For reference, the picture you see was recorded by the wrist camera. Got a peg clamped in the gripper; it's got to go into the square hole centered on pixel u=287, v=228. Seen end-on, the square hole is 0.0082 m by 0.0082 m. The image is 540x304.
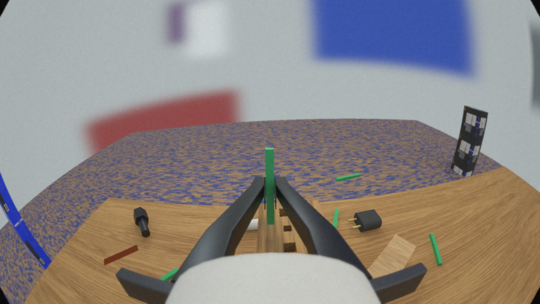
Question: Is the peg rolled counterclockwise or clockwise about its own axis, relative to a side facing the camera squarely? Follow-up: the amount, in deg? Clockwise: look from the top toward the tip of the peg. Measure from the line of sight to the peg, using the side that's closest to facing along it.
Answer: Hard to tell from this view: somewhere between 23° clockwise and 23° counterclockwise. A closer look or another angle would help.
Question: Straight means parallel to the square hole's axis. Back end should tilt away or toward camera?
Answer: toward
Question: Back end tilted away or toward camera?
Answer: away
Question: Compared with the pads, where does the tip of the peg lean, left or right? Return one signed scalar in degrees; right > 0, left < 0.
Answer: 0
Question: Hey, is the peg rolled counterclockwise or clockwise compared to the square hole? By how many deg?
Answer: Can't tell exactly from this view: probably between 12° clockwise and 34° counterclockwise. A closer look or another angle would help.
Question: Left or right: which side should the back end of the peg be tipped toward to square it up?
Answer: Left
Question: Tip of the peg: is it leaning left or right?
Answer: Left.
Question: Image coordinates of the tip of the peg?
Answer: [270, 222]
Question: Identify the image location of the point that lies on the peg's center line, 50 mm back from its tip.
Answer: [269, 174]
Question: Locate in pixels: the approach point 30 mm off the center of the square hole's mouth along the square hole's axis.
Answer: [287, 205]
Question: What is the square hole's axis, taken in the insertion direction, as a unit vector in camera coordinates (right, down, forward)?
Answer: [0.05, 0.92, 0.39]
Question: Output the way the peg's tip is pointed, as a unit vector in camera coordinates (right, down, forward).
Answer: [0.02, 0.98, 0.20]
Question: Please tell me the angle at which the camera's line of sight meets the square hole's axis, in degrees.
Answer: 44°
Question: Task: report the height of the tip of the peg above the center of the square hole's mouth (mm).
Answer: 10.4 mm
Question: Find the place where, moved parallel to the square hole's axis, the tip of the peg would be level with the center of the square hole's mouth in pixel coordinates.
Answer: [271, 229]
